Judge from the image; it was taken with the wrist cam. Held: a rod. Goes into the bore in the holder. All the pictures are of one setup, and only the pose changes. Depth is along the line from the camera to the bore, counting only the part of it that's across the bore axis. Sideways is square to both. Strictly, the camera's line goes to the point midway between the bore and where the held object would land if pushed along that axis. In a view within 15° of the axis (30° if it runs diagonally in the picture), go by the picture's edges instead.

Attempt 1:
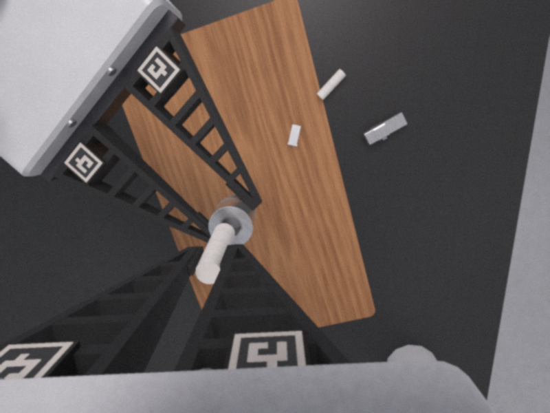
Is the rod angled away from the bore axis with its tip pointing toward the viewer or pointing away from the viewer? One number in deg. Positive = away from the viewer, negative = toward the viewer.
-4

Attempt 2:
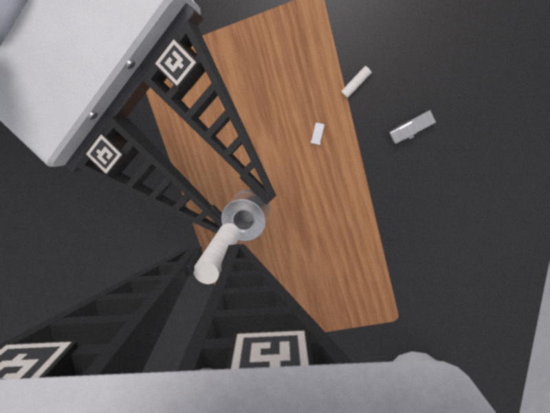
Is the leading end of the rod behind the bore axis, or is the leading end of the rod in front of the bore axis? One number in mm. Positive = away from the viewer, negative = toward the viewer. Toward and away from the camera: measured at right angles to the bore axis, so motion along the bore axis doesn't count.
5.2
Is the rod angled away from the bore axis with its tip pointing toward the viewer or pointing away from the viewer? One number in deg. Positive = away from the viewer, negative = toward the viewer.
-5
